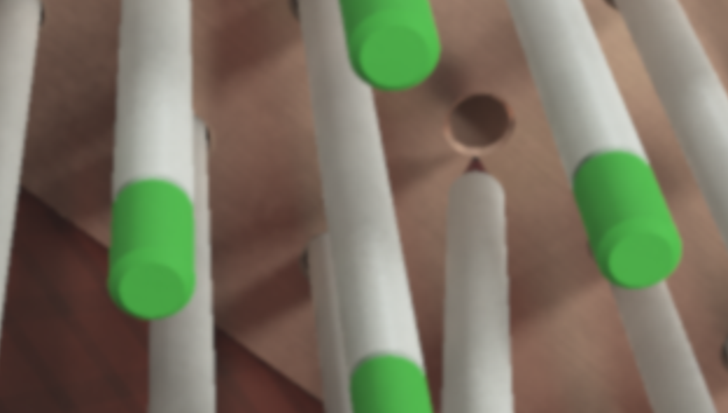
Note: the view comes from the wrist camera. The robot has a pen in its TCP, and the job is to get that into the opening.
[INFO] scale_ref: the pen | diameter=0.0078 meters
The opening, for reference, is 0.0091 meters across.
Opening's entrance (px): x=479, y=124
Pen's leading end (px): x=475, y=157
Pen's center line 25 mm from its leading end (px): x=475, y=228
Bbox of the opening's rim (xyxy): [449, 97, 509, 151]
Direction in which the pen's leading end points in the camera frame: [0.07, -0.38, 0.92]
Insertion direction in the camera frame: [-0.06, -0.49, 0.87]
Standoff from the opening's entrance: 3.9 mm
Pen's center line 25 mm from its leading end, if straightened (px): x=500, y=249
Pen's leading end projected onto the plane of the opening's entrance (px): x=471, y=144
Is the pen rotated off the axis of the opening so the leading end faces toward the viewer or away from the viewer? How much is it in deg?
9.3° away
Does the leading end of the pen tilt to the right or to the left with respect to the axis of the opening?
Right
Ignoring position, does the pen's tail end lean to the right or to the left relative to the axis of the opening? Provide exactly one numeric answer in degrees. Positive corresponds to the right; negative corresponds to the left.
-5.5
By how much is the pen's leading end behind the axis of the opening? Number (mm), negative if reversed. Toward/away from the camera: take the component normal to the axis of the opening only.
3.0
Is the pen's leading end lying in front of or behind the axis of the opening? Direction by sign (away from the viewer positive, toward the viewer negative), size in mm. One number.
3.0
